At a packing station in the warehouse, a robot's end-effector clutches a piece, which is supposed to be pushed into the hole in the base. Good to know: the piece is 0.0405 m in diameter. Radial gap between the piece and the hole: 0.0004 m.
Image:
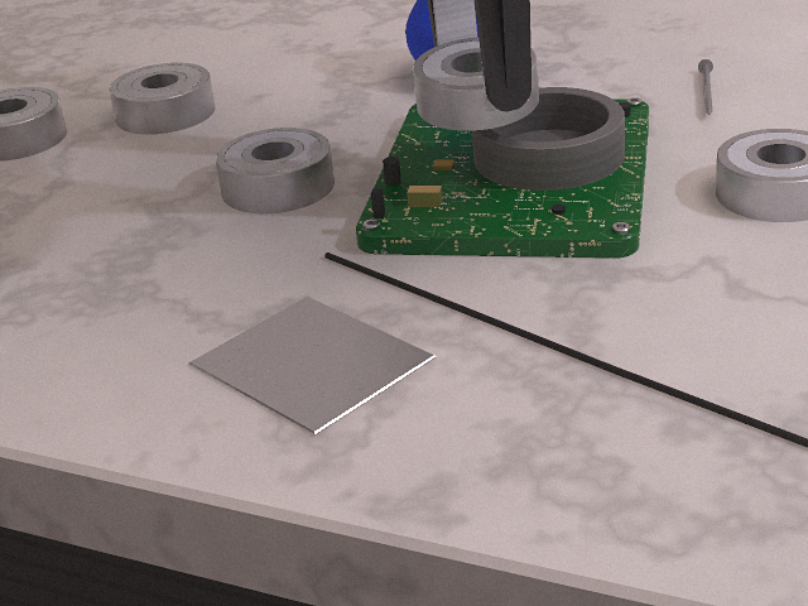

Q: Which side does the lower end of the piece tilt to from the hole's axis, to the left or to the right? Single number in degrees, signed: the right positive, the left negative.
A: +1

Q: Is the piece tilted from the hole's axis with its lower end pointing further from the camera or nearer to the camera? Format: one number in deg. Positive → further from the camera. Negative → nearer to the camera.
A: +3

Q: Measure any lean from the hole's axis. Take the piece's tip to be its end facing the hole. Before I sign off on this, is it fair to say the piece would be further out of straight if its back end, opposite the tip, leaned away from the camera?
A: No

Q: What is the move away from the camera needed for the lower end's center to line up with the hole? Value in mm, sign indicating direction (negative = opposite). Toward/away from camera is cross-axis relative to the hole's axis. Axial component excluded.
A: +11

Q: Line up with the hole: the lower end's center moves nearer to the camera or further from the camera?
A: Further

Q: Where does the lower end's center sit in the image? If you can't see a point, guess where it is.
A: [478, 102]

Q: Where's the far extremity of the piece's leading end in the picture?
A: [477, 75]

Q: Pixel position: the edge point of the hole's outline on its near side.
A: [550, 141]

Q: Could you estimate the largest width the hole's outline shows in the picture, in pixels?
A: 122

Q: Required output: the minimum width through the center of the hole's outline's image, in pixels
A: 49

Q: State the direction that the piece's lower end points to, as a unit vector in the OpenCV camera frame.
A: [0.11, 0.82, 0.56]

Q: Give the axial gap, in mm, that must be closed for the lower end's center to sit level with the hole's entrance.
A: 11 mm

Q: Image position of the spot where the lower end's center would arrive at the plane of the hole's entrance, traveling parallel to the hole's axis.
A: [479, 133]

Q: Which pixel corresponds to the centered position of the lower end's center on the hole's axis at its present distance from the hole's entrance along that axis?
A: [546, 85]

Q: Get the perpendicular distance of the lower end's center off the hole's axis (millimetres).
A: 25
